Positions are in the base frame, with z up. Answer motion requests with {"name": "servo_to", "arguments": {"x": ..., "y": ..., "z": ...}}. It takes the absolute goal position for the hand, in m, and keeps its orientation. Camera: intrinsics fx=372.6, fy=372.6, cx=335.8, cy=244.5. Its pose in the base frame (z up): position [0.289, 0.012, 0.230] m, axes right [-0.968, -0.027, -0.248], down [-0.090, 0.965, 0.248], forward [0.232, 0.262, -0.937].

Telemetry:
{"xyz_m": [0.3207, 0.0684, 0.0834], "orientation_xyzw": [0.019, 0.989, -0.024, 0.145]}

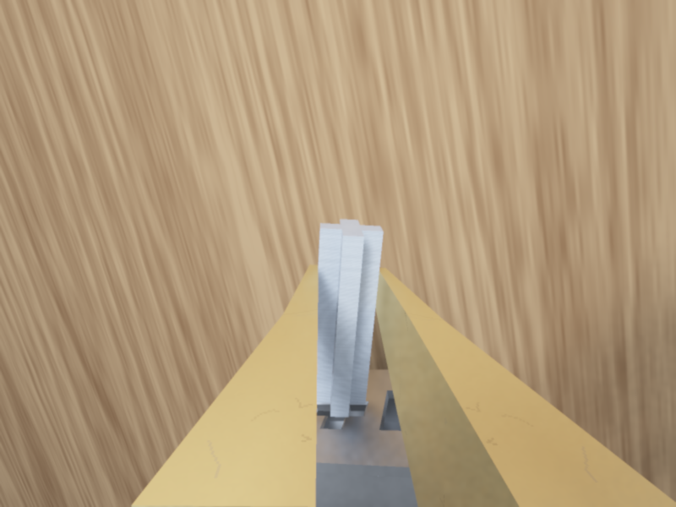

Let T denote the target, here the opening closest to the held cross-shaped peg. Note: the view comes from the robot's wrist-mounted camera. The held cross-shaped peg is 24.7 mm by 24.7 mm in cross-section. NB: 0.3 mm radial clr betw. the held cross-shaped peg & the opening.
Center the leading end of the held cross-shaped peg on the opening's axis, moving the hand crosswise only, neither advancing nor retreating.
{"name": "servo_to", "arguments": {"x": 0.3213, "y": 0.0685, "z": 0.0846}}
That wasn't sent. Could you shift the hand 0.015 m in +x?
{"name": "servo_to", "arguments": {"x": 0.3357, "y": 0.0684, "z": 0.0834}}
